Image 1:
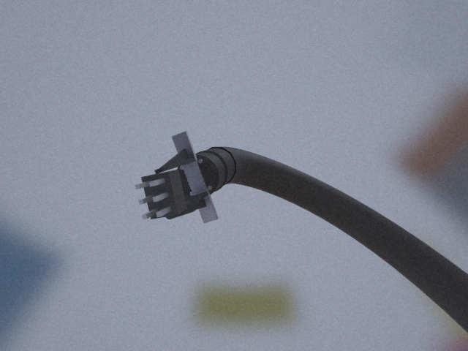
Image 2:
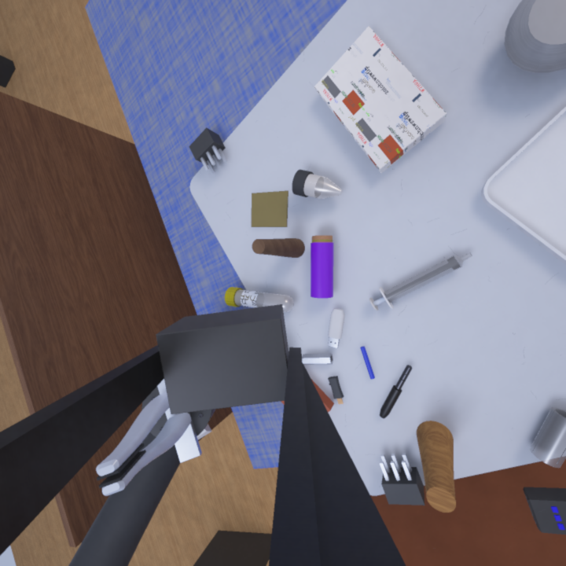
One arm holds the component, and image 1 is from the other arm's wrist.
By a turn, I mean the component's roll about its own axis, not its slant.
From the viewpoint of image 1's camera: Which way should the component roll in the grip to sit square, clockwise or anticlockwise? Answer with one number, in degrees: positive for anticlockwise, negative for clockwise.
+7.4
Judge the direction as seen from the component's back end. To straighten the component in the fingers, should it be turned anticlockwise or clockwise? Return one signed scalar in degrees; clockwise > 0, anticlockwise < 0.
+7.4
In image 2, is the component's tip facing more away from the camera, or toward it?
Away
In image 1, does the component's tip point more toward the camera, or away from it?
Toward
